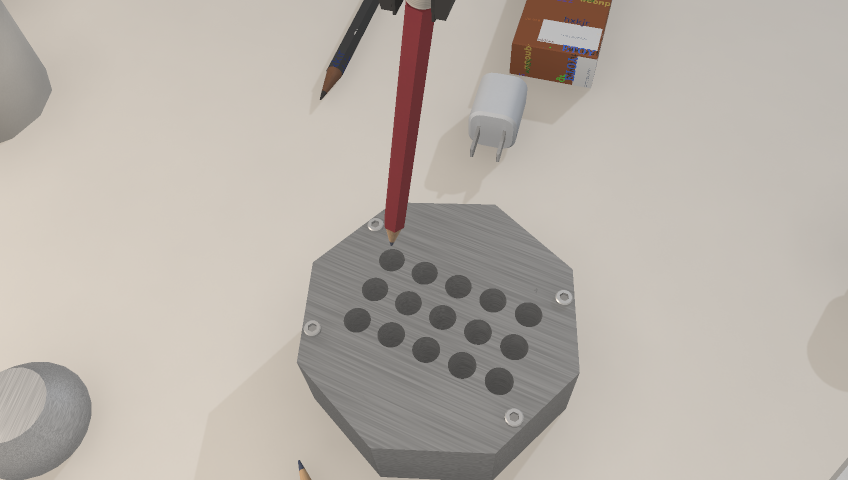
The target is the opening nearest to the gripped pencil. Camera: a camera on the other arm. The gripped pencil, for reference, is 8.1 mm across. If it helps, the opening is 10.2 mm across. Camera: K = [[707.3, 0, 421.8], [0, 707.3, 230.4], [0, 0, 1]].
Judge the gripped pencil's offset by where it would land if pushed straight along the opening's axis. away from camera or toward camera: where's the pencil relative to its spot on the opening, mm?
away from camera, 1 mm

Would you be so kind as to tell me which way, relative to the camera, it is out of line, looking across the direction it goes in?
Away from the camera

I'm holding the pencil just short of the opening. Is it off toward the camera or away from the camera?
It's off away from the camera.

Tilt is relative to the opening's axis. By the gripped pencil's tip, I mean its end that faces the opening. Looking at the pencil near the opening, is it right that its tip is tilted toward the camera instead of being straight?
No

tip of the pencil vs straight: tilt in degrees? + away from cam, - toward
+3°

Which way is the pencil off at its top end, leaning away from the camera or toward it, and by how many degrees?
Toward the camera, 3°

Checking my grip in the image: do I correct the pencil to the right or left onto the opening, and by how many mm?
Left, 1 mm

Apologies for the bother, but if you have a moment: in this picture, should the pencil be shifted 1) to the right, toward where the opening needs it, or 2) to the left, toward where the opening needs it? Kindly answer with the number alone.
2

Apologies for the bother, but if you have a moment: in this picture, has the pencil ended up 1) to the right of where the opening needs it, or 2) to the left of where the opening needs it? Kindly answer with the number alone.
1

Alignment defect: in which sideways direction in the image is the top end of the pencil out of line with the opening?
Right
